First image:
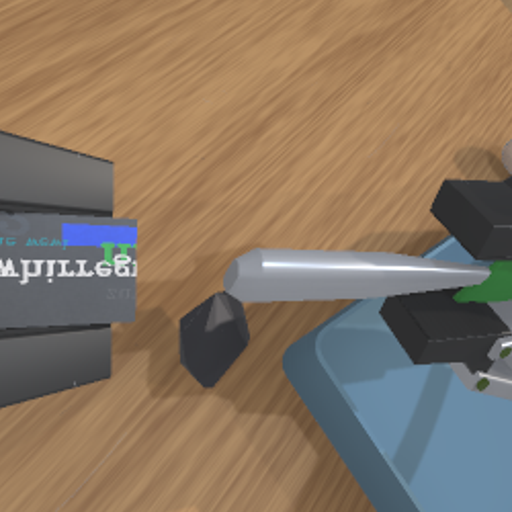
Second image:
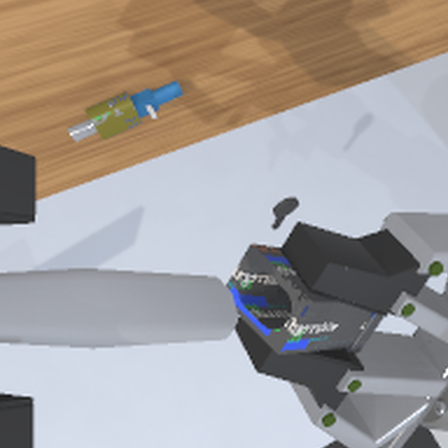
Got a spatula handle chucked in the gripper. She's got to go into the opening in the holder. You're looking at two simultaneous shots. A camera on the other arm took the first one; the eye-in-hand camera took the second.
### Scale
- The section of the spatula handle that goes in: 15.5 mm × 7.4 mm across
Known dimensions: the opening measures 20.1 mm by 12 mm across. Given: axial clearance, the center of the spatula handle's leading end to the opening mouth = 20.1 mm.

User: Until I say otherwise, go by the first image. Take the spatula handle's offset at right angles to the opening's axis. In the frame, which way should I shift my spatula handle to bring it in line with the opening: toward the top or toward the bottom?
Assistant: top
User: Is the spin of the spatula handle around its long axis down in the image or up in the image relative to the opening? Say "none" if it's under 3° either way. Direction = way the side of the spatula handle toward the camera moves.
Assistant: up
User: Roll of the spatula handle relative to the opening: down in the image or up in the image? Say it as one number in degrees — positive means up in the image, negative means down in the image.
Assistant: 33
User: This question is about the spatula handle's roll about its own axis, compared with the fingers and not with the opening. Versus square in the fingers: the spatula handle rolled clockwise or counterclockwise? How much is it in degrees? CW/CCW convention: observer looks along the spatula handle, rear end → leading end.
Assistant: counterclockwise, 20°
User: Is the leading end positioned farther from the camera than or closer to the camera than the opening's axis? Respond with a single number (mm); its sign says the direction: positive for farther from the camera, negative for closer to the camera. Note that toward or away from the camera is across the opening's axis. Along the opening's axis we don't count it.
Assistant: -5.7
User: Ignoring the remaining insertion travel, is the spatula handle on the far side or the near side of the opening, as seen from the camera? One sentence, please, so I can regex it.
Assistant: It is on the near side.
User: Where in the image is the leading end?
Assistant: (230, 276)
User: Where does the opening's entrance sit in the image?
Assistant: (119, 269)
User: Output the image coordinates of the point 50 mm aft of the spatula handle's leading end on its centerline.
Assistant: (413, 275)
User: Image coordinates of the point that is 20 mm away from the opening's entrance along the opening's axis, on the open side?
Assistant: (220, 269)
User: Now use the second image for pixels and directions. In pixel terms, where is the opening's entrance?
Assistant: (264, 298)
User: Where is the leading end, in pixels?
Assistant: (228, 308)
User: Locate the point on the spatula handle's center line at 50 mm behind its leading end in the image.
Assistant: (26, 308)
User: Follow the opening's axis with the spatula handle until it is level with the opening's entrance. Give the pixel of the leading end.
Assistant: (279, 308)
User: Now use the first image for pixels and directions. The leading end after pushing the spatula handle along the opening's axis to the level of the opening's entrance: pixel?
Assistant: (126, 276)
